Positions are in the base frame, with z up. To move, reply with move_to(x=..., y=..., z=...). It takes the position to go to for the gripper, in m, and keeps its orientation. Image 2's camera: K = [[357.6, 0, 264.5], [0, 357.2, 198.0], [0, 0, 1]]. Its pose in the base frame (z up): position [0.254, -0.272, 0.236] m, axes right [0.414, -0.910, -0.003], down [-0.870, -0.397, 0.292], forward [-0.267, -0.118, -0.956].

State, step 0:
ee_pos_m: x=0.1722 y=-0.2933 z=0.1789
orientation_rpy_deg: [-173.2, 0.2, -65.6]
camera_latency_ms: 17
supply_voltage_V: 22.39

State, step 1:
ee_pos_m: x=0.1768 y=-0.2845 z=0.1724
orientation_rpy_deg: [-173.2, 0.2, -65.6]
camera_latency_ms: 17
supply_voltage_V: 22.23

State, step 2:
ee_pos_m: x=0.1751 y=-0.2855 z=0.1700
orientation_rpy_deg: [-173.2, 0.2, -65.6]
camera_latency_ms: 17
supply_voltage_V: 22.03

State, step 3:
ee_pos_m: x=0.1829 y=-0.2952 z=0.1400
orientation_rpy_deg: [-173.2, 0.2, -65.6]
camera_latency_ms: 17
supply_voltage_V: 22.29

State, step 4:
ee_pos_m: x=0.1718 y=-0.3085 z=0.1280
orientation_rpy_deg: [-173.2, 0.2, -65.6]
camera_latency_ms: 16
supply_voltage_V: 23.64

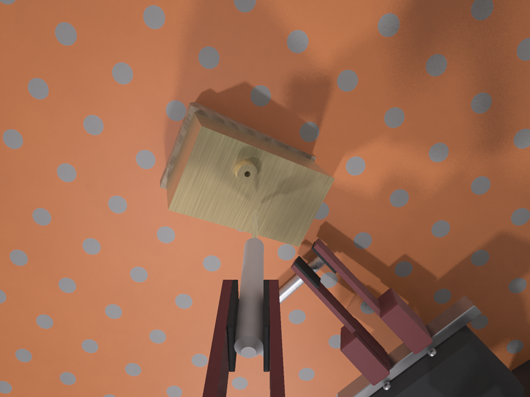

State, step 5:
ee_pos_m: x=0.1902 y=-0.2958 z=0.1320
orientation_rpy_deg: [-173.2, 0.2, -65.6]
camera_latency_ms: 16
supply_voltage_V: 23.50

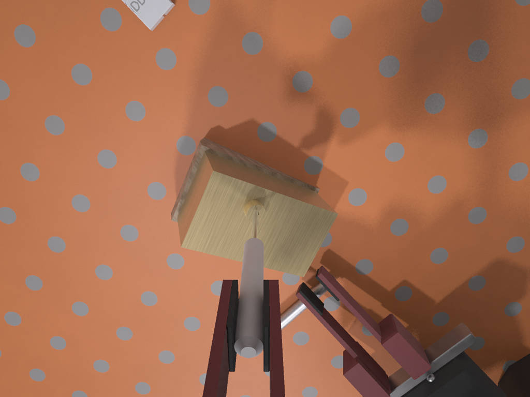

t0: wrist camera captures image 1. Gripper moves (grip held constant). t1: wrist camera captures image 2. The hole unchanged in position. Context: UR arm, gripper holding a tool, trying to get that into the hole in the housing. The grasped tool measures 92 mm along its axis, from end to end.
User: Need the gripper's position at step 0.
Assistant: x=0.1722 y=-0.2933 z=0.1789
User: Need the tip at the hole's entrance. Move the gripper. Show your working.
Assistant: Now at x=0.1902 y=-0.2958 z=0.1320
Move by x=-0.0020 y=-0.0009 z=-0.0005
x: 0.1902 - 0.0020 = 0.1882
y: -0.2958 - 0.0009 = -0.2967
z: 0.1320 - 0.0005 = 0.1315
So: move_to(x=0.1882, y=-0.2967, z=0.1315)
